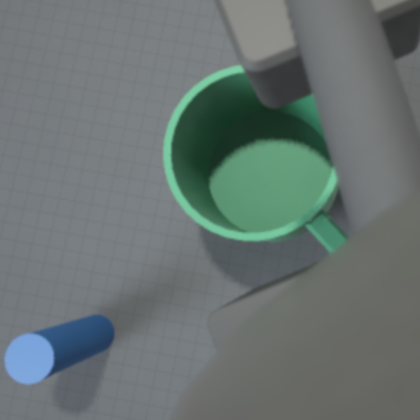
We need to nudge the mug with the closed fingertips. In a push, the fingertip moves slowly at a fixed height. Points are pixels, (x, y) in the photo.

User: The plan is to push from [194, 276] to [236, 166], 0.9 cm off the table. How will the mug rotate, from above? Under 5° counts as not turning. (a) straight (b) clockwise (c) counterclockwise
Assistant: b
